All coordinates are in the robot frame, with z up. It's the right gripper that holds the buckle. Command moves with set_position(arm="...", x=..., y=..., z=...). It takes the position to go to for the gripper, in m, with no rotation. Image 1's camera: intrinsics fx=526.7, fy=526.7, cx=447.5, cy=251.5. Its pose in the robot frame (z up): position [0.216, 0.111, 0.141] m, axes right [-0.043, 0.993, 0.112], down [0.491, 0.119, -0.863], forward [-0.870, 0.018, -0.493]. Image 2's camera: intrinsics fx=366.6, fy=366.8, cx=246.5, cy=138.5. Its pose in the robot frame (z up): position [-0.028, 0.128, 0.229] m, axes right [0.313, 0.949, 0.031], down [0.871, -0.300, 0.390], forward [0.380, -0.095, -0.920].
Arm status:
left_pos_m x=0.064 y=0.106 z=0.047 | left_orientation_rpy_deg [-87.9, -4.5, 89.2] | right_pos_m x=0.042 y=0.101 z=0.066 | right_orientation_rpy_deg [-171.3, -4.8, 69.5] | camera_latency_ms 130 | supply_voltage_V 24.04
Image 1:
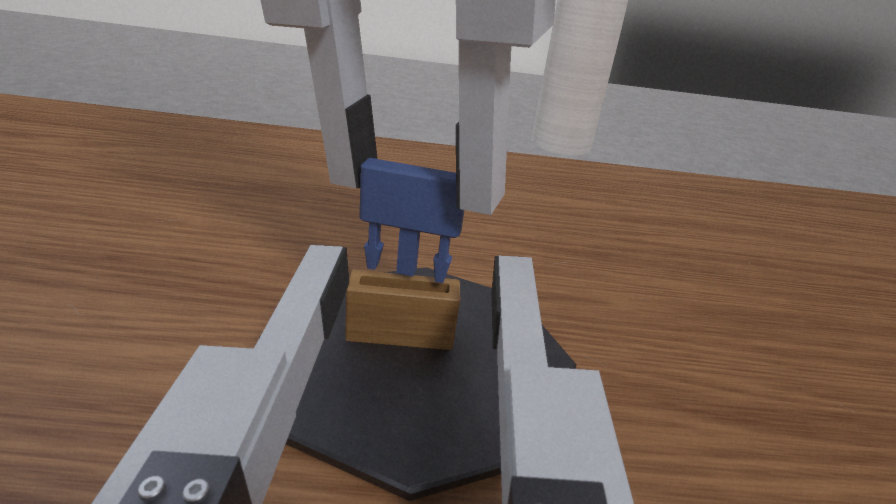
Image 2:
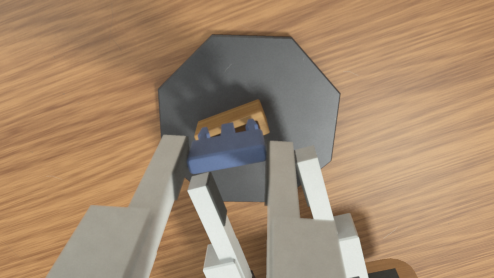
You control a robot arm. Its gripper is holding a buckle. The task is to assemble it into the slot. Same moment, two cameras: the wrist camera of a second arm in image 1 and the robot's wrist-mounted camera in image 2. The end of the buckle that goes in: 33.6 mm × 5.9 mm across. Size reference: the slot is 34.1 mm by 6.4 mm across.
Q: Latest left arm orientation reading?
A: [-87.9, -4.5, 89.2]
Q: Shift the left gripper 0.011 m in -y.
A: set_position(arm="left", x=0.064, y=0.095, z=0.047)
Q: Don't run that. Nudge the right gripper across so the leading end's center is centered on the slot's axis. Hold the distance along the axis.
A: set_position(arm="right", x=0.047, y=0.101, z=0.066)
